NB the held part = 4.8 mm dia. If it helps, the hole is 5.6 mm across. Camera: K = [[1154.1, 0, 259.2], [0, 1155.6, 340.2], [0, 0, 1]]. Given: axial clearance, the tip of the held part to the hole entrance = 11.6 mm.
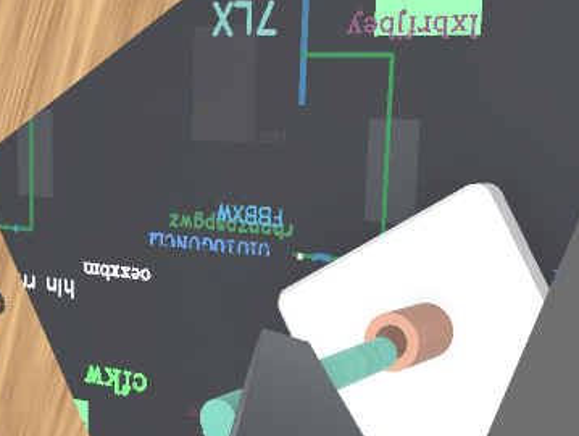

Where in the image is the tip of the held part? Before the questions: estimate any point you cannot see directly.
(382, 353)

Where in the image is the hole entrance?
(390, 342)

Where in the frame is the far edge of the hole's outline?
(376, 347)

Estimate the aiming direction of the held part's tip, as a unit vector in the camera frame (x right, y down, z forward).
[0.49, -0.15, 0.86]

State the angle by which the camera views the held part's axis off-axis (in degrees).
25 deg

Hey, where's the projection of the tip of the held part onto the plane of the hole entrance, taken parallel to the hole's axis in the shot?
(414, 342)

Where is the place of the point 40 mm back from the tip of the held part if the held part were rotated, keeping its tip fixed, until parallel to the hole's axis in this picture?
(236, 402)

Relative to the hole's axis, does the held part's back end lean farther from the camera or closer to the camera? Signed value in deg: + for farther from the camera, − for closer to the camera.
-1

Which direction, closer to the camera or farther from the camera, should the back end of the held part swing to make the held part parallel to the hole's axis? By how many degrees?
farther, 1 deg

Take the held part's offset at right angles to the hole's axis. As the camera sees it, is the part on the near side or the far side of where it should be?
the near side

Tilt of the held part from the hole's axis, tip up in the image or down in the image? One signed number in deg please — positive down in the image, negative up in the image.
-1

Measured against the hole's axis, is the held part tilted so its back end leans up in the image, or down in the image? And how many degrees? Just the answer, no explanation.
down, 1 deg

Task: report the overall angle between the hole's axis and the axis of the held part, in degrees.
2 deg
